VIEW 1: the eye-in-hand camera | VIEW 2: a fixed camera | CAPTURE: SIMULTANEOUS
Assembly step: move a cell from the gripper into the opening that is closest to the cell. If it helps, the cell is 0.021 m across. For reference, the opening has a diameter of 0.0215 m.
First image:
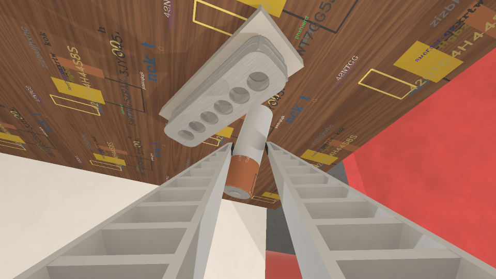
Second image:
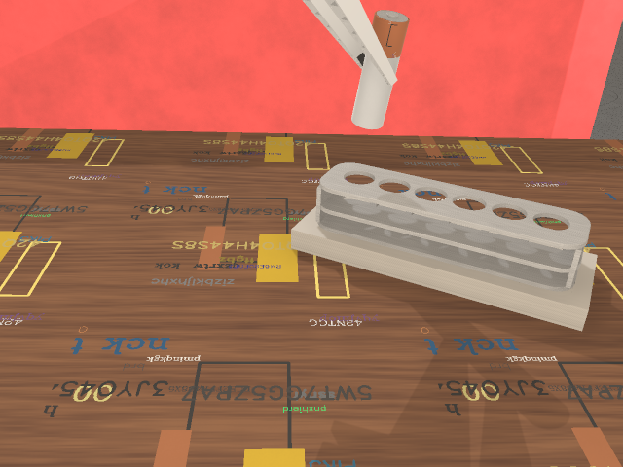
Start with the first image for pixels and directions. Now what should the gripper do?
Swing the cell's back end 10.0 degrees right and 4.0 degrees to the near side, pivoting on its leading end. Shift the cell 0.0041 m left and 0.0043 m to the near side. Then guide it straight in.
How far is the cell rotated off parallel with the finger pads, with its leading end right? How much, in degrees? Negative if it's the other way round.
15.9
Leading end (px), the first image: (260, 113)
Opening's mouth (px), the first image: (258, 82)
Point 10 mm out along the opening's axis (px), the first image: (257, 88)
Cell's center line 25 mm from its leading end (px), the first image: (252, 136)
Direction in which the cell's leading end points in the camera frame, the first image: [0.26, -0.79, 0.56]
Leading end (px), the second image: (366, 122)
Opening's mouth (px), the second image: (359, 177)
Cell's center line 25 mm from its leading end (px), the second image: (375, 86)
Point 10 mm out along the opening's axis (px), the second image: (360, 163)
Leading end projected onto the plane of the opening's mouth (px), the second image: (362, 174)
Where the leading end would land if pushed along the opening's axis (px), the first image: (262, 86)
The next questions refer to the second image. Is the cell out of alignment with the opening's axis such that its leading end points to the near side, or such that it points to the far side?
Far side
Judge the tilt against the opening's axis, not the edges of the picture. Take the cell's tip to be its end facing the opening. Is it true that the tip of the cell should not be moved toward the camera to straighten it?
No
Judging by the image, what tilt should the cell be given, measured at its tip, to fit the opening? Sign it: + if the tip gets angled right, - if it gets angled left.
7.8°
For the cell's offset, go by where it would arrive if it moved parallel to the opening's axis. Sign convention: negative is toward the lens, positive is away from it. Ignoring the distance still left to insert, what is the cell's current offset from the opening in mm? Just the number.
5.6
